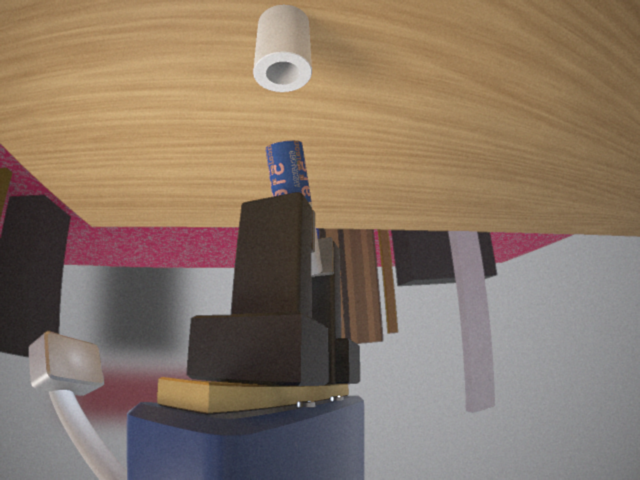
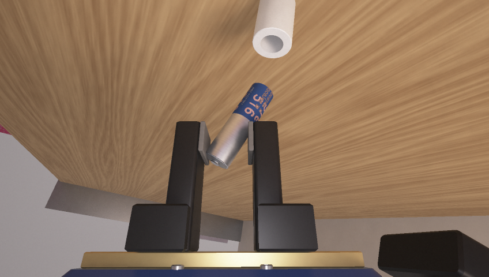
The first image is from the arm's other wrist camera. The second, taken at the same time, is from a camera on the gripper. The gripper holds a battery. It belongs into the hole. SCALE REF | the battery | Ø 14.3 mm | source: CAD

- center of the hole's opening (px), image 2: [271, 44]
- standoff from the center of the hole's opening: 37.4 mm
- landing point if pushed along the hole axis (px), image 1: [283, 75]
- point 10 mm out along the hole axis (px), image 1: [282, 89]
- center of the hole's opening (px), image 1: [282, 73]

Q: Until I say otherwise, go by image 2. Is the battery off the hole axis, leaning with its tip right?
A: yes

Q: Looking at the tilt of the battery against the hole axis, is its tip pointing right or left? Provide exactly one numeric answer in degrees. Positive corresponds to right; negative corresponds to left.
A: 22
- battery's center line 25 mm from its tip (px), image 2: [240, 124]
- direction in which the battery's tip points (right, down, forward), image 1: [-0.16, -0.98, -0.08]
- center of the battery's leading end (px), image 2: [262, 91]

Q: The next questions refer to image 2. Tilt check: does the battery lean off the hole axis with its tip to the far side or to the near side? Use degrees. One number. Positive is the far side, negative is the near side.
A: 0

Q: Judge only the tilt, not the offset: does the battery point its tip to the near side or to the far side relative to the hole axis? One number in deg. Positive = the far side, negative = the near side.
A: 0
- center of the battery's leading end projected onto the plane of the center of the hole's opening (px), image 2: [269, 44]
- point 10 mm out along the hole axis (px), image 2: [270, 56]
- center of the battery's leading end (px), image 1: [283, 144]

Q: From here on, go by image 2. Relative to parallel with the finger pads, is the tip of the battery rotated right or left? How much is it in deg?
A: 30° right
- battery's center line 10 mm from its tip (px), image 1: [287, 170]
